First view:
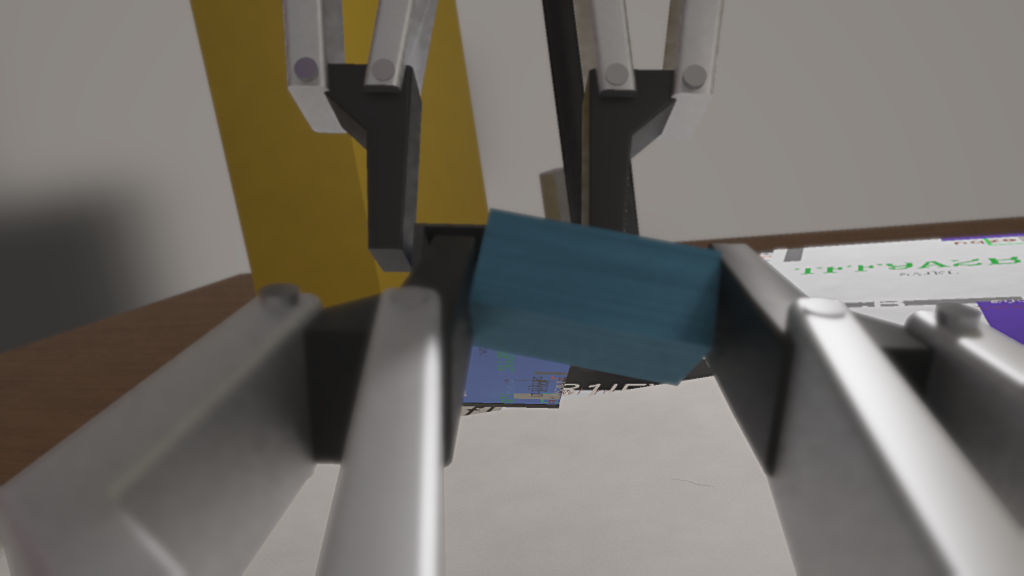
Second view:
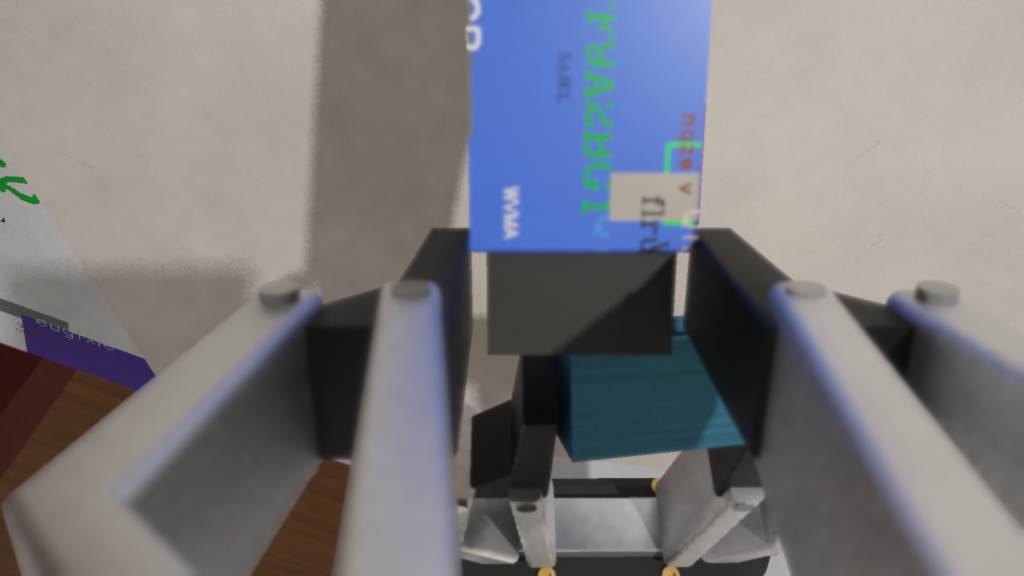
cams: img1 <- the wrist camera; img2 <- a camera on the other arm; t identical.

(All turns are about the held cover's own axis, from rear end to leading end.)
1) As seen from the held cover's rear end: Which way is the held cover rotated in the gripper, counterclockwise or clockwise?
clockwise
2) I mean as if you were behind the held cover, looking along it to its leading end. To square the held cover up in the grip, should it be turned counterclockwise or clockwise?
counterclockwise
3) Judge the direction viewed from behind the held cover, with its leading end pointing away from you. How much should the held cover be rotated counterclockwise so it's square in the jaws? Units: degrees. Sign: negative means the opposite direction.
9
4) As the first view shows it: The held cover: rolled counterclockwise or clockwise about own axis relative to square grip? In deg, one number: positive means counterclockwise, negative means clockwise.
-9
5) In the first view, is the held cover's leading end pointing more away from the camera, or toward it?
away
